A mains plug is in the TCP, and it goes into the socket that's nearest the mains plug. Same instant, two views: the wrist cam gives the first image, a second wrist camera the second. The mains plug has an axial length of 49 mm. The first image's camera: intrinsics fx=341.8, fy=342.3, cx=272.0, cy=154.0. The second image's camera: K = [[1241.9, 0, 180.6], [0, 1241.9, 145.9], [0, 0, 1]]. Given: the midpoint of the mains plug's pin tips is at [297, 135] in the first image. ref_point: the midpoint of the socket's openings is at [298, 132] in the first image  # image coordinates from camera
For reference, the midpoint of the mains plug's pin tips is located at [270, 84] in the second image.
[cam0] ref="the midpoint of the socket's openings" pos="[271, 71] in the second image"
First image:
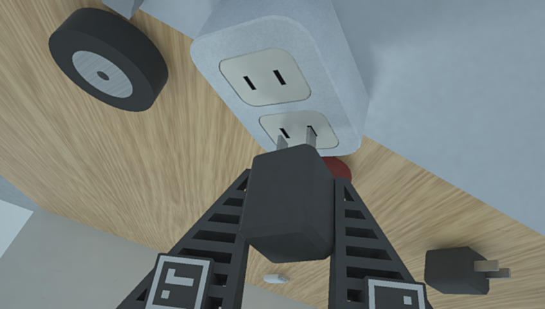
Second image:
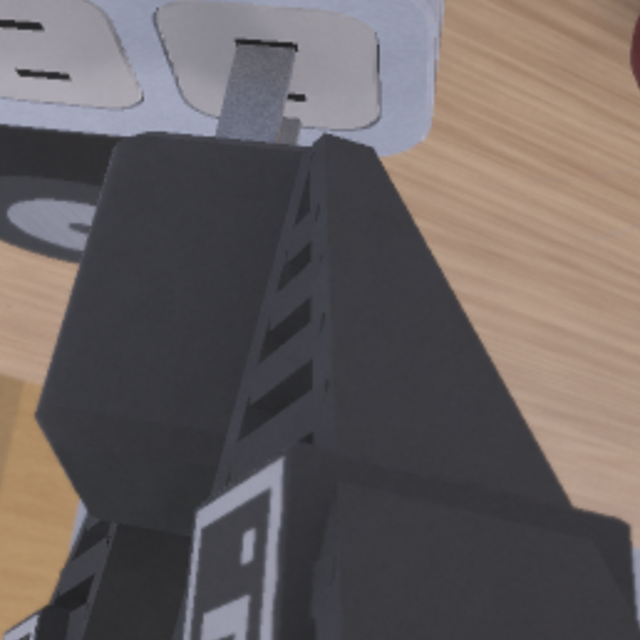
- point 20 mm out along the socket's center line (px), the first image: [284, 173]
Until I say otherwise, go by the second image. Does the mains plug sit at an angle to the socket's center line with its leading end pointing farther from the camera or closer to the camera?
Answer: farther
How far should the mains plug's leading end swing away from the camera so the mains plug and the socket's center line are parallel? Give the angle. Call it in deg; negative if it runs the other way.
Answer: -12
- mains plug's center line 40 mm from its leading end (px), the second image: [198, 413]
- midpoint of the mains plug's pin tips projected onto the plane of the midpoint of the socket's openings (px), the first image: [298, 132]
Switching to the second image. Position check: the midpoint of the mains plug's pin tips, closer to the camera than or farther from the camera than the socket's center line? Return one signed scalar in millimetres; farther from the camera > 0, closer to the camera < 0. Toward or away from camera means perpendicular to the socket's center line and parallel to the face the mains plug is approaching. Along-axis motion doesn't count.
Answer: 0.0
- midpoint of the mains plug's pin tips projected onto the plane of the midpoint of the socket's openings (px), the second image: [272, 71]
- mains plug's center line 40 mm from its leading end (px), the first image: [288, 225]
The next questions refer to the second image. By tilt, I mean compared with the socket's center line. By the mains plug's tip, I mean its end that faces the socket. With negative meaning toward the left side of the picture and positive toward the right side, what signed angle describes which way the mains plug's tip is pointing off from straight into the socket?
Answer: +2°
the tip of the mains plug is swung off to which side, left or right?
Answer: right
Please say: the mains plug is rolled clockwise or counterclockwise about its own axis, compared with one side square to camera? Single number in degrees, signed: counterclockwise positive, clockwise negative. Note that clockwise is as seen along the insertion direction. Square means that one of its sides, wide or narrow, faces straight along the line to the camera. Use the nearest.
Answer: 11
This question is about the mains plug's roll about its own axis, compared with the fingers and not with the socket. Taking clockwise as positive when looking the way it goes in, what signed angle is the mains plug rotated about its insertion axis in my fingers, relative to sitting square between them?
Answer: -28°
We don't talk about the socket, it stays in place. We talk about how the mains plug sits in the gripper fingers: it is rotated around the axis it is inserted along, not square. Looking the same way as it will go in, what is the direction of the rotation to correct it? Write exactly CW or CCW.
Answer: CW
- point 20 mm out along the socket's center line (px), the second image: [244, 237]
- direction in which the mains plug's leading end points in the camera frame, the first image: [0.12, -0.78, 0.61]
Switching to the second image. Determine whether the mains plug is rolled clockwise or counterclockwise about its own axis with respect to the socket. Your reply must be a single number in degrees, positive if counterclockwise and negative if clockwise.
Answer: 0
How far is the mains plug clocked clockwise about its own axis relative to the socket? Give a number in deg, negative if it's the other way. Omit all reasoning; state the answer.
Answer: 0
